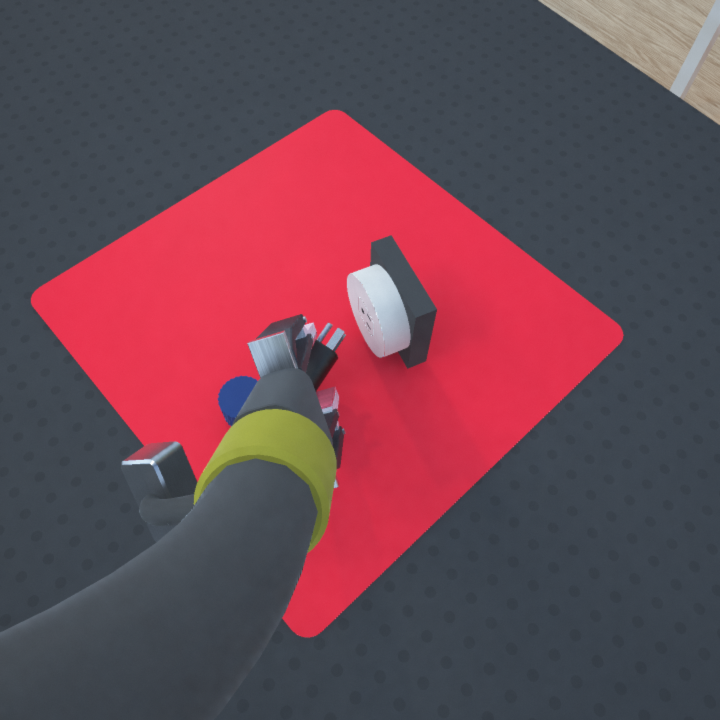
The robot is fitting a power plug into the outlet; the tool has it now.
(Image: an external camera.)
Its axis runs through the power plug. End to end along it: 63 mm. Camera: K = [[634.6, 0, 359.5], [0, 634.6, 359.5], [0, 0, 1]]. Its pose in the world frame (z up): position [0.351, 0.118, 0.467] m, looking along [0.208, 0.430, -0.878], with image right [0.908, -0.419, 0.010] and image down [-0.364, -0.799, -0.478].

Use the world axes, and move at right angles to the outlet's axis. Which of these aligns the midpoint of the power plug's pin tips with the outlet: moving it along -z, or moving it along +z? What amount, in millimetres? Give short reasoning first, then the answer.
Move down in the image ≈ 0.0 mm, along [0.00, -0.87, -0.49]
Move farther from the camera ≈ 0.1 mm, along [0.00, 0.49, -0.87]
z: 0.0 × -0.49 + 0.1 × -0.87 = -0.1 mm
=> 0.1 mm -z
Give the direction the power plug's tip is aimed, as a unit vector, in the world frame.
[0.82, 0.47, 0.32]
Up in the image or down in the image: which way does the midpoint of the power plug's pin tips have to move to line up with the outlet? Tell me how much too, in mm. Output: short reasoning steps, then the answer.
Tip at (336, 327), outlet at (365, 316)
Gap along the axis ≈ 25.1 mm
Pushed straight in, it lands at (365, 316)
Its miss has a component of 0.0 px up in the image
Scale that way ≈ 1.27 px/mm
Offset = 0.0 / 1.27 = 0.0 mm
=> 0.0 mm
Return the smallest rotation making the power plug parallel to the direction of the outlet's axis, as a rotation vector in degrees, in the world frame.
[0, 19, -29]
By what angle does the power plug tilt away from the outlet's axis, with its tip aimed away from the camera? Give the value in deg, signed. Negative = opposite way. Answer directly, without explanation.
-3
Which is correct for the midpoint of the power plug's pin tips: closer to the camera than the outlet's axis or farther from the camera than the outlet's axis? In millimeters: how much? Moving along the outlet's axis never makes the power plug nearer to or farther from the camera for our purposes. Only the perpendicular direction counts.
Unclear from this view: somewhere between 4.0 mm closer and 10.0 mm farther. A closer look or another angle would help.
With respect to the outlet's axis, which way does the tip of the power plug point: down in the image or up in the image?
Up
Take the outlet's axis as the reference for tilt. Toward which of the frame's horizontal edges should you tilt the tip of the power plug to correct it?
Toward the bottom edge
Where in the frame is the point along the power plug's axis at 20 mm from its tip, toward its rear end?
(322, 349)
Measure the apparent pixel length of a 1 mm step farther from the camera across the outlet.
0.3
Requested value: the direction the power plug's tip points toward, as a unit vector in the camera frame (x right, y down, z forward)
[0.55, -0.83, 0.10]
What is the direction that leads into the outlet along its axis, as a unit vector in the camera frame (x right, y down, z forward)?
[0.91, -0.36, 0.21]
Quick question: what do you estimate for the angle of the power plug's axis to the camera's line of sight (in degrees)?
83
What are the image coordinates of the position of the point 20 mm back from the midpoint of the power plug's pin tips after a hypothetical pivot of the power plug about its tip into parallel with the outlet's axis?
(313, 336)
